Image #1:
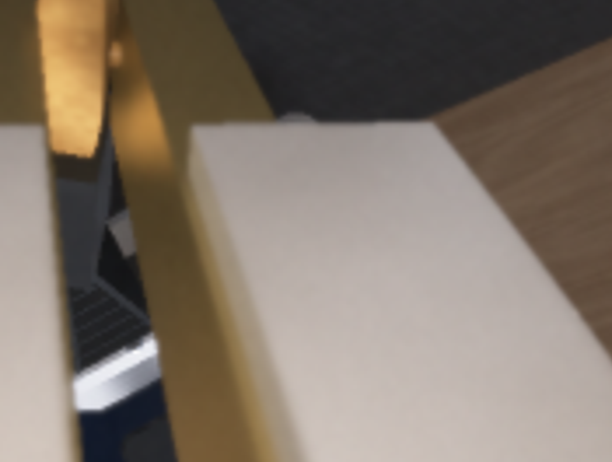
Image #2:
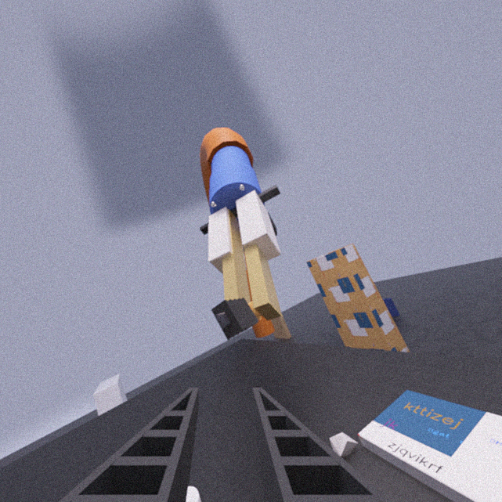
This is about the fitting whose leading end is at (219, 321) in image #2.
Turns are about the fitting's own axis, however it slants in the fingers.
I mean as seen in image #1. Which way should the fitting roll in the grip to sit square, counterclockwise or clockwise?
Counterclockwise
